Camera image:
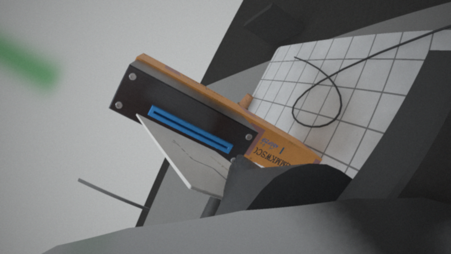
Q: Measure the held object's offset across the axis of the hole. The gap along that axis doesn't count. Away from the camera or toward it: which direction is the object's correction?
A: Away from the camera.
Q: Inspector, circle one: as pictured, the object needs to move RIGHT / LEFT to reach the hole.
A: Right
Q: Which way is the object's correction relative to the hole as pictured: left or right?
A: Right
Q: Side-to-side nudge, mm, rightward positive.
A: 8.8 mm
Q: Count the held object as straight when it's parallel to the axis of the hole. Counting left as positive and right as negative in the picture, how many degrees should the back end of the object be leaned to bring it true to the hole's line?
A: 15.6°
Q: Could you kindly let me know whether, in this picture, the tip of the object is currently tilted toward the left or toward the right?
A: The tip is tilted toward the left.
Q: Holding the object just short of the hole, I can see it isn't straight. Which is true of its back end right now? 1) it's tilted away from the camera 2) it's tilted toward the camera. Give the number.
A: 2
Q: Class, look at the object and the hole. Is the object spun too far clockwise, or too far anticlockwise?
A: clockwise
